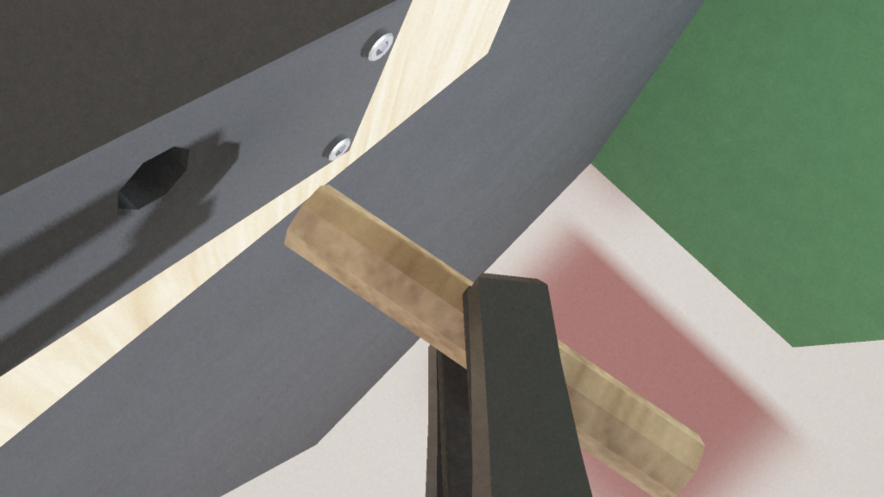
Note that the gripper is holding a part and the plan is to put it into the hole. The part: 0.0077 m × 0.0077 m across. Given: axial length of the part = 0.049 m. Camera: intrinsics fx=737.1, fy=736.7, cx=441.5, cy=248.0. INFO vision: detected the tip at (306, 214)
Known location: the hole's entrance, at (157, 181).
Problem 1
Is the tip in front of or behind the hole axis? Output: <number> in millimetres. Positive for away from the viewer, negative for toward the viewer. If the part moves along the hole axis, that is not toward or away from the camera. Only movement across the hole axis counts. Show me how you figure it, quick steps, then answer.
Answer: Tip at (306, 214), hole at (157, 181)
Gap along the axis ≈ 11.2 mm
Pushed straight in, it lands at (237, 145)
Its miss has a component of 27.2 px away from the viewer
Scale that way ≈ 4.03 px/mm
Offset = 27.2 / 4.03 = 6.7 mm
So: 6.7
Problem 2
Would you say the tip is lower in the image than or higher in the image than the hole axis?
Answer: higher
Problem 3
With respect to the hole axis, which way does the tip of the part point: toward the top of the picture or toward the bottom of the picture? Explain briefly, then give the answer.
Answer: Tip at (306, 214)
30 mm back along its center line: (533, 368)
If it were straight, that would be at (504, 408)
The difference has a component of 50.0 px toward the top of the picture
At about 9.34 px/mm, that's 50.0 / 9.34 = 5.4 mm
Its back end leans asin(5.4 / 30) = 10° that way, so its tip points toward the bottom of the picture
So: down
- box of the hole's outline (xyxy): [121, 149, 192, 212]
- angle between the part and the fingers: 57 deg
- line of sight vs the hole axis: 65 deg
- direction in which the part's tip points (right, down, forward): [-0.83, -0.56, 0.05]
